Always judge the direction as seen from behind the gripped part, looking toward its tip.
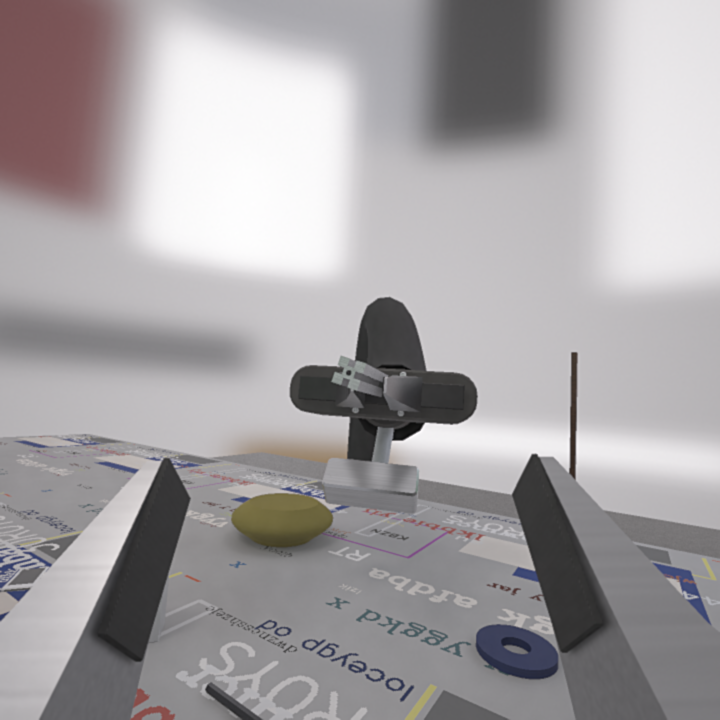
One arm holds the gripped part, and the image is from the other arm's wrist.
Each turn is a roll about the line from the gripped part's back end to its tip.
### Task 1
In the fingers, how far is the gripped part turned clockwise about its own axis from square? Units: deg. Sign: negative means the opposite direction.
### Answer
-15
